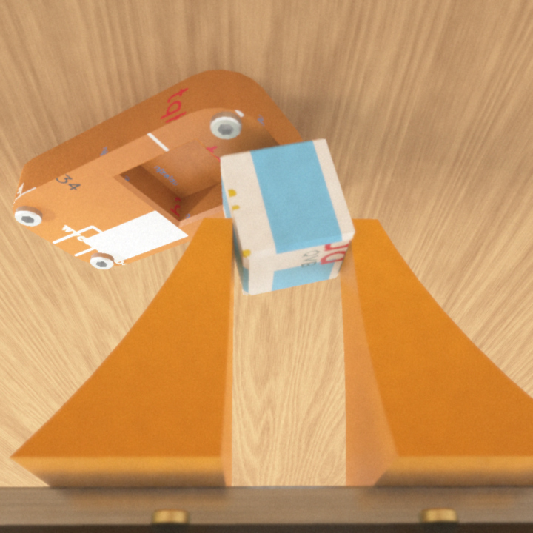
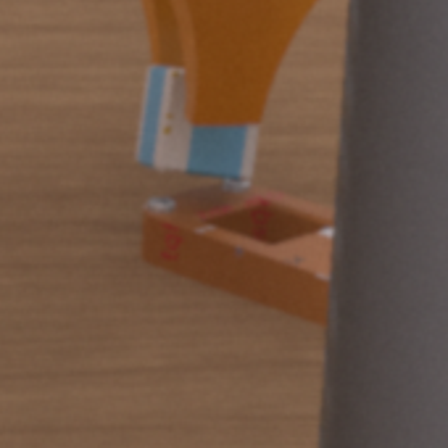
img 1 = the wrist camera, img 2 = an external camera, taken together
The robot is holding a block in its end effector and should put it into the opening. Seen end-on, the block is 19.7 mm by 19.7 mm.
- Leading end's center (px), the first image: (269, 172)
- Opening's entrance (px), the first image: (186, 187)
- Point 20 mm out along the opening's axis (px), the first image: (180, 266)
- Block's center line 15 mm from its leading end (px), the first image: (288, 240)
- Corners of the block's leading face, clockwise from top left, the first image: (224, 155), (318, 138), (308, 187), (226, 202)
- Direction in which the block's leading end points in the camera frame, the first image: [-0.23, -0.90, 0.37]
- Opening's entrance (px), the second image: (265, 221)
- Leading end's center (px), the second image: (192, 172)
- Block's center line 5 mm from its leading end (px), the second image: (195, 149)
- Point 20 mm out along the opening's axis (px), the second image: (272, 127)
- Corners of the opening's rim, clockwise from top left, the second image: (195, 218), (261, 199), (336, 224), (271, 243)
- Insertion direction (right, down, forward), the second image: [-0.04, 0.95, 0.32]
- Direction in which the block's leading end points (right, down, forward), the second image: [-0.13, 0.99, 0.07]
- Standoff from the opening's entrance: 5 mm
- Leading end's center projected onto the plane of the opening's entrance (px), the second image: (190, 195)
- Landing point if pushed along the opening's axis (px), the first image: (269, 153)
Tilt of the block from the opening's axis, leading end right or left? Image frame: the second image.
Left
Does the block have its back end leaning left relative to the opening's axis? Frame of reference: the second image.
No
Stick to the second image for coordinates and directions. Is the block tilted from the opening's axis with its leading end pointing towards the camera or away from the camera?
Towards
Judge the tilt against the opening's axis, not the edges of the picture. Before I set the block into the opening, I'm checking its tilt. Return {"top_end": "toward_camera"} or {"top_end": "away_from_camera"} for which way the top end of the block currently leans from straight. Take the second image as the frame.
{"top_end": "away_from_camera"}
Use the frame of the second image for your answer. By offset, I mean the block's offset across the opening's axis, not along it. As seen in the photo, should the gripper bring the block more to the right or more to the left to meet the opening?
It should bring it more to the right.
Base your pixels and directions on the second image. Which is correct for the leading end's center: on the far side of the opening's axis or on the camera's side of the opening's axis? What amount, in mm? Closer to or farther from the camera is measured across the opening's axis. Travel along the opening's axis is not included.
14 mm to the far side
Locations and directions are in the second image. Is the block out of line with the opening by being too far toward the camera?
No
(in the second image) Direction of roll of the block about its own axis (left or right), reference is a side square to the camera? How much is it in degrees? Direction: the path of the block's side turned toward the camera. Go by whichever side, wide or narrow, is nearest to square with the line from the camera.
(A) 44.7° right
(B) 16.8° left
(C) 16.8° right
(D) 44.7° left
C
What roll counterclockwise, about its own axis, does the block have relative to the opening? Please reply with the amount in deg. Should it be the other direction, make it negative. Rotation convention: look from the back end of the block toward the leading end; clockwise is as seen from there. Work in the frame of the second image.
-32.7
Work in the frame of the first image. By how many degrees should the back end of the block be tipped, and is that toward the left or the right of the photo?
13.4°, toward the left.
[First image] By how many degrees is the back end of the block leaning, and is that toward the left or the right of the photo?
13.4°, toward the right.
